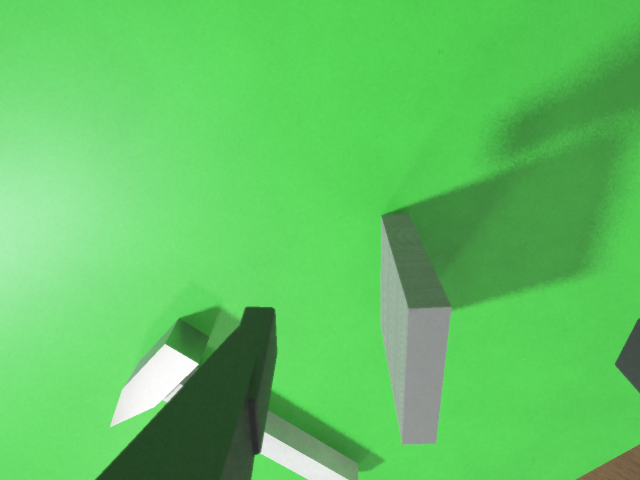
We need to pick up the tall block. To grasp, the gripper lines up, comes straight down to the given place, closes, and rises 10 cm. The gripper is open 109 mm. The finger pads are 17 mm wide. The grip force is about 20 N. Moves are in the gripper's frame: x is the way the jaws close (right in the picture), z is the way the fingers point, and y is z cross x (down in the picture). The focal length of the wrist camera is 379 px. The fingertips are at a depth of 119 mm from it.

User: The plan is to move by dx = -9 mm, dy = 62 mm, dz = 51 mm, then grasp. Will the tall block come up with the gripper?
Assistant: Yes.

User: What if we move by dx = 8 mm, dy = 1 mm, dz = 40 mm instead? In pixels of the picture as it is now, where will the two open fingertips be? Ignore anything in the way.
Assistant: [308, 267] and [575, 274]

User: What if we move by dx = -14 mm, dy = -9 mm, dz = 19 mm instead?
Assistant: [241, 274] and [555, 283]

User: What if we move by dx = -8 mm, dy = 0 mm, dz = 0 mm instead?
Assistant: [250, 331] and [597, 341]

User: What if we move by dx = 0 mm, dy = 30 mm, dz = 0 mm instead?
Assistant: [279, 396] and [591, 406]
